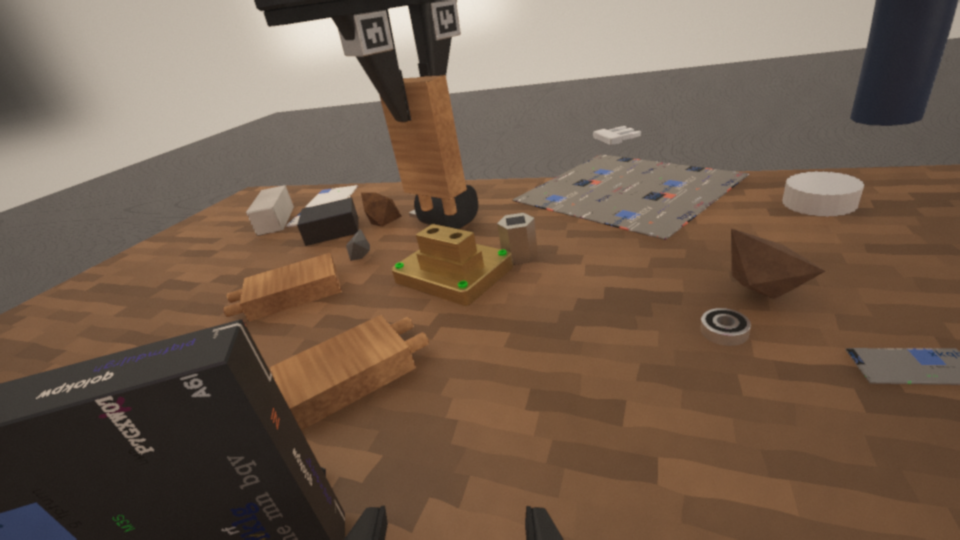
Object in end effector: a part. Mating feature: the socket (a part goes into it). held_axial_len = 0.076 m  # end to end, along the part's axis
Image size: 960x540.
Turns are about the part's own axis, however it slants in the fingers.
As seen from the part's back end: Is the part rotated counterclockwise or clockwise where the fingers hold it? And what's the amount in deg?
Counterclockwise, 8°
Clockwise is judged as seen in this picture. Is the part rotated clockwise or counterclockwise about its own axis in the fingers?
Counterclockwise
